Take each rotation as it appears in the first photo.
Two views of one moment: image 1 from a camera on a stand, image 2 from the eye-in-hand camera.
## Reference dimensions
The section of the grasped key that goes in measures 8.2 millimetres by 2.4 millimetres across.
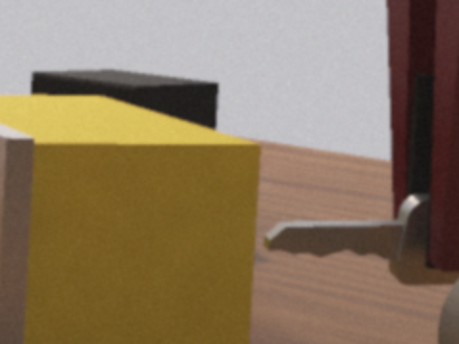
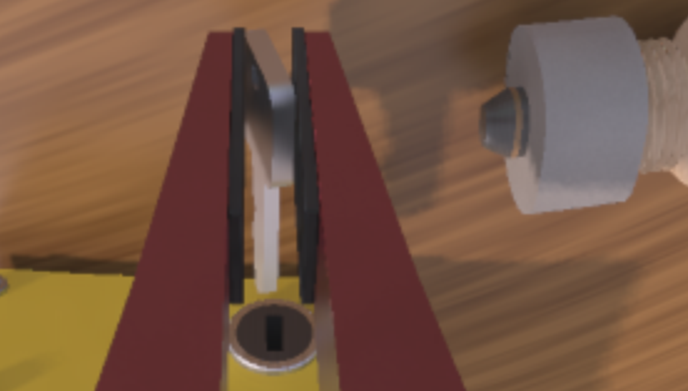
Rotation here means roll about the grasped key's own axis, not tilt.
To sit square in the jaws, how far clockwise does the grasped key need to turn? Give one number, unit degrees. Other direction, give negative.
-15

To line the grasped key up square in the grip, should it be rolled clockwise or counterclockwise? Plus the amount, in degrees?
15 deg counterclockwise
